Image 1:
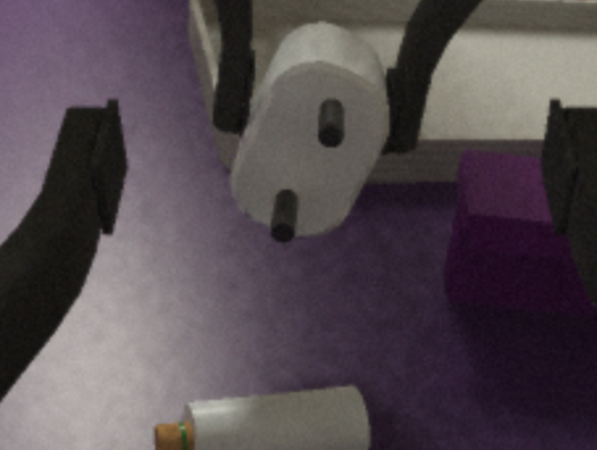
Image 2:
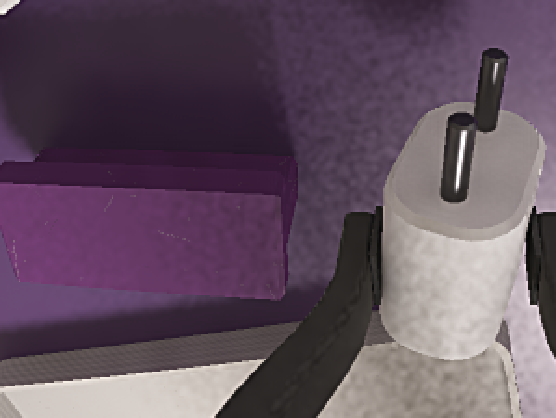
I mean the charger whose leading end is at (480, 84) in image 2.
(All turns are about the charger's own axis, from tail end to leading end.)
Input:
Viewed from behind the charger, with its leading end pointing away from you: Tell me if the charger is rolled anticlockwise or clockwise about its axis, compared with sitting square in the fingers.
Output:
anticlockwise
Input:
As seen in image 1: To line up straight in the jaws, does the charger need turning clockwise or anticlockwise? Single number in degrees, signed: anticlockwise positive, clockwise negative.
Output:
+17
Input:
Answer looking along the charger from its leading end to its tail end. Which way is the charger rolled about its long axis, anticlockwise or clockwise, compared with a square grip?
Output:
clockwise
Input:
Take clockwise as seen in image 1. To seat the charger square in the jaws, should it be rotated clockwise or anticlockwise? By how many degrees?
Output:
anticlockwise, 17 degrees
